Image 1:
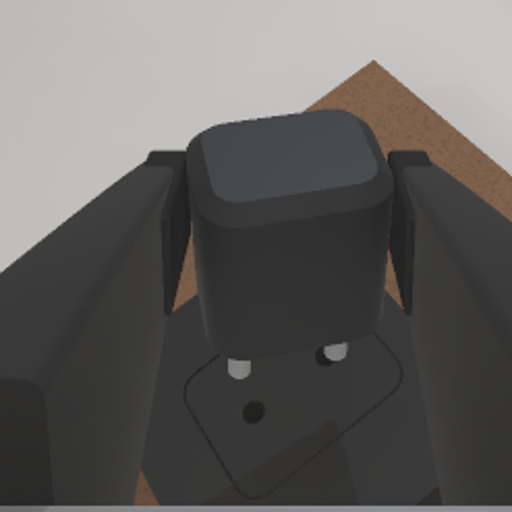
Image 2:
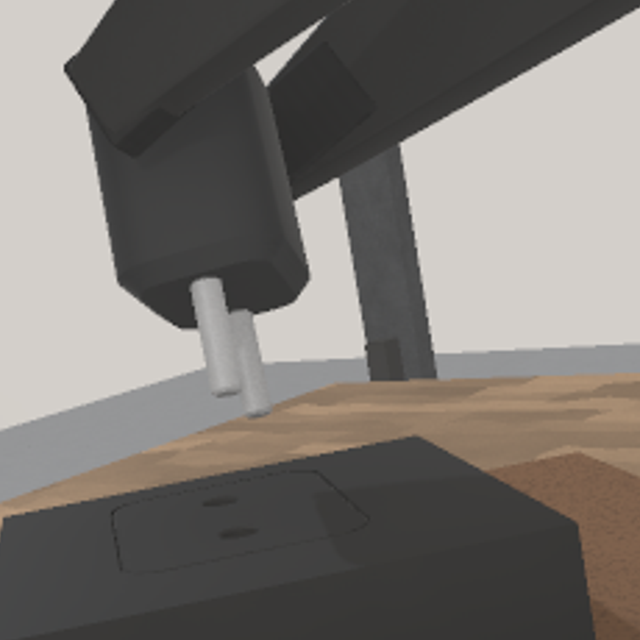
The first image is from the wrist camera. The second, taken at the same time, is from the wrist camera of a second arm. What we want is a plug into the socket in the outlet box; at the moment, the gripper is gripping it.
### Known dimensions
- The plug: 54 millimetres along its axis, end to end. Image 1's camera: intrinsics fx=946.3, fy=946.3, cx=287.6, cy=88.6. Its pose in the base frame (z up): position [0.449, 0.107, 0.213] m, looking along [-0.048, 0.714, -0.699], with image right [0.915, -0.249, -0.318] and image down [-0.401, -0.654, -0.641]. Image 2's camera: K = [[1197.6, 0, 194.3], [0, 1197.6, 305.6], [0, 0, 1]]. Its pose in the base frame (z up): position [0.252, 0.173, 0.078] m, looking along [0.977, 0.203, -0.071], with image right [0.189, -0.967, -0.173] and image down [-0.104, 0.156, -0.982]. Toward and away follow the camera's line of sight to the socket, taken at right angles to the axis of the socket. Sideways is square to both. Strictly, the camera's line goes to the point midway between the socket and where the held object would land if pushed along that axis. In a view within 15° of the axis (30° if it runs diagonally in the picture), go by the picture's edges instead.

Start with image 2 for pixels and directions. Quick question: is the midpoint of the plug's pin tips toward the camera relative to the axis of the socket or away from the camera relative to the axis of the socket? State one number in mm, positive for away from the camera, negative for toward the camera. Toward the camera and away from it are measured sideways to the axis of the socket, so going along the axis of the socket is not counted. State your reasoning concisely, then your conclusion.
Image 2: leading end at (244, 405), socket at (229, 515)
Image 1: leading end at (288, 362), socket at (289, 382)
Let g be the gap along the axis, d the offset away from image 2's camera, and s the offset to the right in image 2
s ≈ 4.7 mm
In image 2 it looks 14.8 mm out along the axis: 0.97 g + 0.24 d = 14.8
In image 1 it looks 2.1 mm across the axis (right is positive): 0.99 d - 0.13 s = 2.1
Solving: g = 14.6 mm, d = 2.7 mm
Final answer: 2.7

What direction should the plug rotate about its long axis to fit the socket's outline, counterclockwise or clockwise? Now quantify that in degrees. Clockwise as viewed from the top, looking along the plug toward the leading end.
18° counterclockwise

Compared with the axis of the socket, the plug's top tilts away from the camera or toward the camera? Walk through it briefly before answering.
If it were straight, the plug would be seen about 81° from end-on
It's seen about 102° from end-on
Its top leans 102 - 81 = 21° away from the camera, so its leading end points toward the camera
Final answer: Away

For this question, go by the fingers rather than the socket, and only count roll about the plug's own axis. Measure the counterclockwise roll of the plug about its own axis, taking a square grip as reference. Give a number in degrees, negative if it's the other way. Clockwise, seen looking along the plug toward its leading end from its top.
13

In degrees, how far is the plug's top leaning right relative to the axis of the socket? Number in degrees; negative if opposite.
-1

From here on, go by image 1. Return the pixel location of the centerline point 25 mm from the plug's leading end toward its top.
(288, 274)

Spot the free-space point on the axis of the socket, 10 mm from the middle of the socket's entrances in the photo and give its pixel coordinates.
(273, 361)

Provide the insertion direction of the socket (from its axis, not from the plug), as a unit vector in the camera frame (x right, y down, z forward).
[0.32, 0.64, 0.70]

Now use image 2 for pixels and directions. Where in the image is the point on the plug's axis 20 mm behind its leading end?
(217, 274)

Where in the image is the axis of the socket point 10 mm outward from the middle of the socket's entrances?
(217, 446)

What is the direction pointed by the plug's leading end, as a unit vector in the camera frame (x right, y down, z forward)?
[0.19, 0.94, -0.29]

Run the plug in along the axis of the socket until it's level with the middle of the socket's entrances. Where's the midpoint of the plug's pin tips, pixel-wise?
(261, 505)

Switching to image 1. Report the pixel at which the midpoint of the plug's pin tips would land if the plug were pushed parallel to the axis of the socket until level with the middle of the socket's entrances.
(310, 393)
